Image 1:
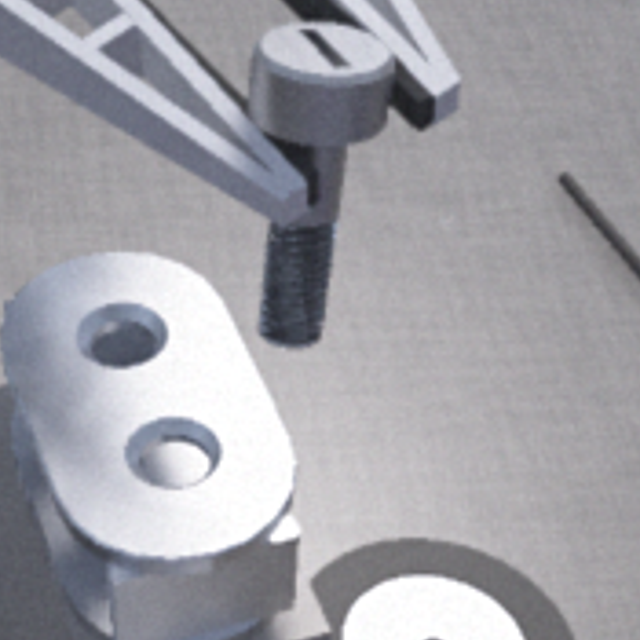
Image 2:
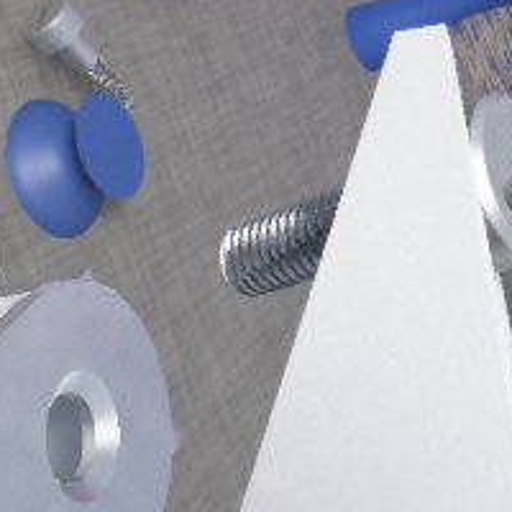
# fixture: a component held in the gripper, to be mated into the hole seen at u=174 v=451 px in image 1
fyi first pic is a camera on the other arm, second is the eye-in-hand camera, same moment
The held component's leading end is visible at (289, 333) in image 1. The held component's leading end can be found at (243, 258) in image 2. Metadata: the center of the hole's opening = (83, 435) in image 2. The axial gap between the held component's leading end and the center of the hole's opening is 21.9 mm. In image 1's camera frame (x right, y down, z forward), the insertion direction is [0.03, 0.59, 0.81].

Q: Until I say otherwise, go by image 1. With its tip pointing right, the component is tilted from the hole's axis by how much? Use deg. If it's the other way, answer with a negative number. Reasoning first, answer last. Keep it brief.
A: Tip at (289, 333)
30 mm back along its center line: (319, 90)
If it were straight, that would be at (300, 125)
The difference has a component of 20.6 px right
At about 9.48 px/mm, that's 20.6 / 9.48 = 2.2 mm
Its back end leans asin(2.2 / 30) = 4° that way, so its tip points left
=> -4

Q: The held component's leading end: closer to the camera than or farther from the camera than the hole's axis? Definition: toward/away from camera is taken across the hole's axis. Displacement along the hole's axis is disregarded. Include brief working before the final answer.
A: Image 1: tip at (289, 333), hole at (174, 451)
Image 2: tip at (243, 258), hole at (83, 435)
Let g be the gap along the axis, d the offset away from image 1's camera, and s the offset to the right in image 1
s ≈ 14.0 mm
In image 1 it looks 13.6 mm out along the axis: 0.67 g + 0.74 d - 0.03 s = 13.6
In image 2 it looks 17.0 mm out along the axis: 0.82 g - 0.57 d - 0.09 s = 17.0
Solving: g = 21.7 mm, d = -0.7 mm
=> closer

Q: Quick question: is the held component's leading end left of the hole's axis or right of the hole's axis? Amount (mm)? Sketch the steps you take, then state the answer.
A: Tip at (289, 333), hole at (174, 451)
Gap along the axis ≈ 21.9 mm
Pushed straight in, it lands at (282, 457)
Its miss has a component of 108.9 px right
Scale that way ≈ 7.79 px/mm
Offset = 108.9 / 7.79 = 14.0 mm
=> right, 14.0 mm

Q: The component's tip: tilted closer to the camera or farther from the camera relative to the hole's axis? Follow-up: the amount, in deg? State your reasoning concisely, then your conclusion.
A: If it were straight, the component would be seen about 46° from end-on
It's seen about 59° from end-on
Its back end leans 59 - 46 = 13° farther from the camera, so its tip points closer to the camera
=> closer, 13°

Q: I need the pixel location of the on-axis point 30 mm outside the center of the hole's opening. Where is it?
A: (170, 277)

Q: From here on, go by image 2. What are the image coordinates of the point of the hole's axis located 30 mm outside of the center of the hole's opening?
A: (340, 389)

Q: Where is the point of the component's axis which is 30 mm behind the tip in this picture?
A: (482, 185)

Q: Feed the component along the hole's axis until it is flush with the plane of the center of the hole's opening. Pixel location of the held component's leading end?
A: (66, 297)

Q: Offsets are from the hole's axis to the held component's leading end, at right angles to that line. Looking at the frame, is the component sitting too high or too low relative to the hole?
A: Too high

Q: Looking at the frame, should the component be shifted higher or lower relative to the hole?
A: Lower
